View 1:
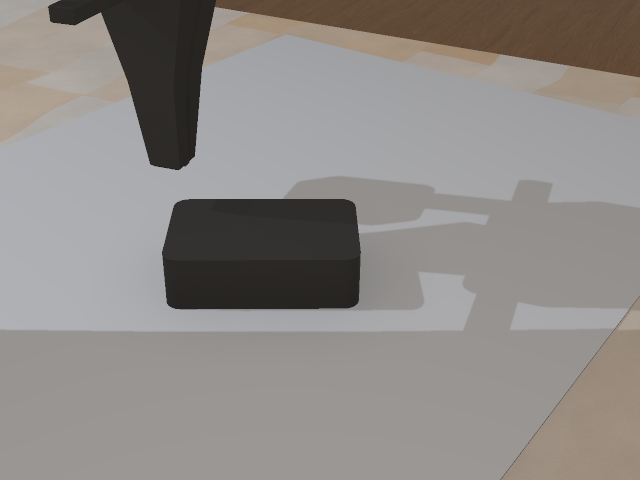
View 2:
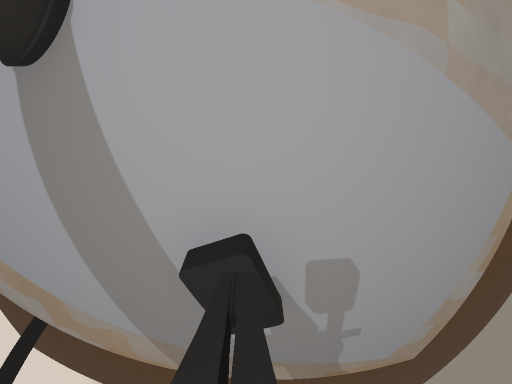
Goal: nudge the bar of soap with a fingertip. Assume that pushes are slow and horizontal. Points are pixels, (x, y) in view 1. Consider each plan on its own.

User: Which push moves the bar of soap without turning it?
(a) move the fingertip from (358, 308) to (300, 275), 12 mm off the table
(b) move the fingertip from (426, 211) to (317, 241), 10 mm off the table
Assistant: (b)

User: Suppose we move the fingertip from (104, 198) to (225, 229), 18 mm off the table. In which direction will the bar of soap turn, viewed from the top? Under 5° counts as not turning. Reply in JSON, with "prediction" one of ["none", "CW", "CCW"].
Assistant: {"prediction": "none"}

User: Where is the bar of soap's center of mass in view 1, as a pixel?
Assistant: (263, 251)

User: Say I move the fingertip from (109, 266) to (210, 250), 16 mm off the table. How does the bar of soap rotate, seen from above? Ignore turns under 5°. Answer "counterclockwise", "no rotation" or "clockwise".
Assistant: no rotation

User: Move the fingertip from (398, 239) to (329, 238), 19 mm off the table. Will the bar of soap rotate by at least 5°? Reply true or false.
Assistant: false
